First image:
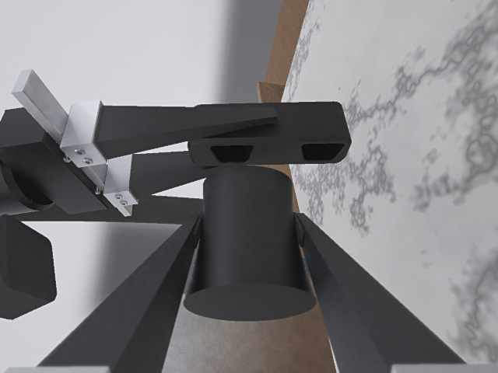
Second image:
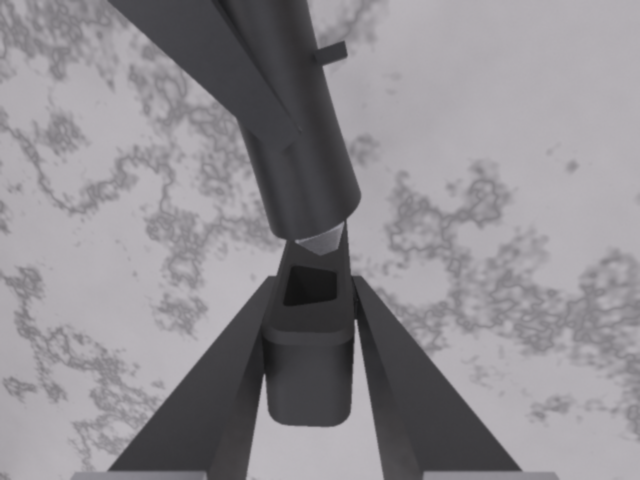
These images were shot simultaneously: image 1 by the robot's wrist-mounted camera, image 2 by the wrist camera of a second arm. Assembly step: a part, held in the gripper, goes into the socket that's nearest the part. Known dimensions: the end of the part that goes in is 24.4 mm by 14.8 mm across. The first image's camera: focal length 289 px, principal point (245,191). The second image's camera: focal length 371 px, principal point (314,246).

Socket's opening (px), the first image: (232,154)
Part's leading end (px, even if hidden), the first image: (247,170)
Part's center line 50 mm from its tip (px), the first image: (248,233)
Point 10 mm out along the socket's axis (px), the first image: (232,168)
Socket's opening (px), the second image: (311,282)
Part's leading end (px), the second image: (328,246)
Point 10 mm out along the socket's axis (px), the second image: (311,254)
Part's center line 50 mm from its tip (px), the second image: (278,85)
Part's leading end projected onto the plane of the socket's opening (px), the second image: (328,269)
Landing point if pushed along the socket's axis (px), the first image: (247,159)
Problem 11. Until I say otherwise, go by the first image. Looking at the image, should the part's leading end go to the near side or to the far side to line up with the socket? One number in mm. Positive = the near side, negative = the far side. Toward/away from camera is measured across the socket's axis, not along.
4.6
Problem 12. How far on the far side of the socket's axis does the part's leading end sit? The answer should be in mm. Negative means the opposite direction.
4.6
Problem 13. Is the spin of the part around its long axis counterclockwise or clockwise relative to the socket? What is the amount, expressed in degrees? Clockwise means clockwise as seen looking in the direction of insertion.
0 degrees
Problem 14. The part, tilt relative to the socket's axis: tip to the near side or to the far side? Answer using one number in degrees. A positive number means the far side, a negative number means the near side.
16
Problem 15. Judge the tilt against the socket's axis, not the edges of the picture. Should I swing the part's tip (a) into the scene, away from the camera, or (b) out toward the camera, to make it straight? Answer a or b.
b
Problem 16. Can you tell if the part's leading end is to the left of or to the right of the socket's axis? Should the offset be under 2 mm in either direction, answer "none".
Right
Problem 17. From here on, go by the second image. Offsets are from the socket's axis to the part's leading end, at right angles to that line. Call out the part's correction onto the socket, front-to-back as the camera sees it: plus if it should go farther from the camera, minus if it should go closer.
-8.5 mm
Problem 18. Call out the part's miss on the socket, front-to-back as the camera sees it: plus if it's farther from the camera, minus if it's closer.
+8.5 mm
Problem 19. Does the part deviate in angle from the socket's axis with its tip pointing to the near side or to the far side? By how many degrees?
Near side, 1 degree
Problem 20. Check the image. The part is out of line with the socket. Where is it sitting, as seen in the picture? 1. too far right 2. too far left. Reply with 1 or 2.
1
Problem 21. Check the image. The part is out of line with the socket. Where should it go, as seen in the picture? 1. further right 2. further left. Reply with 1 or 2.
2
